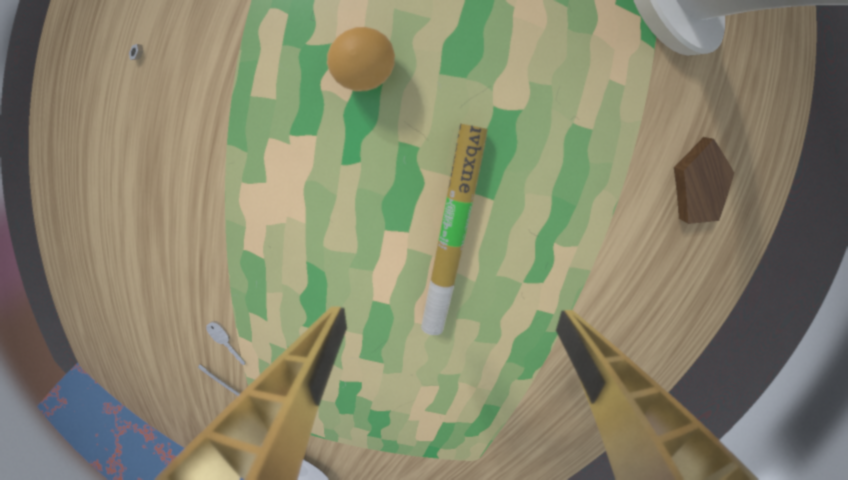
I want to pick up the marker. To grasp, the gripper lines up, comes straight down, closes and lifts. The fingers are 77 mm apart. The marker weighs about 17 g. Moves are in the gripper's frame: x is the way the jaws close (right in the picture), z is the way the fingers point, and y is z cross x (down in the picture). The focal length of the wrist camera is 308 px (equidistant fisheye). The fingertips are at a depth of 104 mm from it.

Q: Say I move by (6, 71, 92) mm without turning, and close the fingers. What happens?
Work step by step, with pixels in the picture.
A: Open fingertips: (395, 322) and (500, 324)
Their height above the table: 7 mm
Way in: clear.
The fingers overlap it by 9 mm from their tips.
Width at the pads: 16 mm
Once gripped, the pads press on it head-on.
Weight: about 17 g
Center of mass: (451, 239), 67 mm horizontally from the middle of where it's gripped
The pads can hold that.
Answer: It's held firmly, and lifts cleanly.

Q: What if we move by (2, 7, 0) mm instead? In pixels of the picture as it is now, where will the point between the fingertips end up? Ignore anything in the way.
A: (459, 337)

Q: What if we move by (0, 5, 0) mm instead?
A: (454, 333)

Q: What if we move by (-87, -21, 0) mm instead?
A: (220, 259)

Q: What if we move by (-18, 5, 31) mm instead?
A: (408, 288)

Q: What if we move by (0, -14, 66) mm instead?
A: (448, 222)

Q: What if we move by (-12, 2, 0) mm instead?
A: (420, 326)
